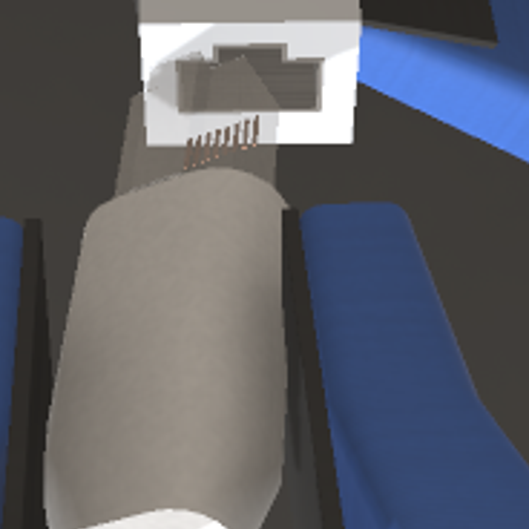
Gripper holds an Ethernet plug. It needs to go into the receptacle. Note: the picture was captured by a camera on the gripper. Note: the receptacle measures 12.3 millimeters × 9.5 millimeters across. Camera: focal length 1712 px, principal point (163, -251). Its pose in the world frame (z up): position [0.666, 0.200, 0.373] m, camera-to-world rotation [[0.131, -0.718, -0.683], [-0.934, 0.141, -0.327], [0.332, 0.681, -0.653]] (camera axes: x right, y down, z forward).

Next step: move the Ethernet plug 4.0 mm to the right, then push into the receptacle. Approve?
Not yet. Swing the Ethernet plug's tail end 5° to the right and 12° further from the camera, pivoting on its tip. Turn it 29° clockwise, as seen from its tail end. Then make that move, and push it straight in.
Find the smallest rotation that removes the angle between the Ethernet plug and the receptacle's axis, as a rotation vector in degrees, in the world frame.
[7, -10, 4]
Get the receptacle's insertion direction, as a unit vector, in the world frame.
[0.00, -0.34, -0.94]
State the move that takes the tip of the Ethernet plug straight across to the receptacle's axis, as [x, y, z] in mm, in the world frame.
[0.8, -3.7, 1.3]
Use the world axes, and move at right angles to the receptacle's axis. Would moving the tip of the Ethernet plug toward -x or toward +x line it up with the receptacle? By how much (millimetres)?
+x, 0.8 mm
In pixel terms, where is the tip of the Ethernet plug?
(205, 99)
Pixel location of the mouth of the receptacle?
(249, 86)
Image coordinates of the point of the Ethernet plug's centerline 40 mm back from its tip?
(156, 497)
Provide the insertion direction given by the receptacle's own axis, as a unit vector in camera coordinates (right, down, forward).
[0.01, -0.69, 0.73]
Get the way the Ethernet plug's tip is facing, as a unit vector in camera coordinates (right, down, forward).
[0.11, -0.53, 0.84]
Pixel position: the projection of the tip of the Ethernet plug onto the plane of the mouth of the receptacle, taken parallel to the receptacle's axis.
(205, 87)
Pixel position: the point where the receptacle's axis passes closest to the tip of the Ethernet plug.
(250, 98)
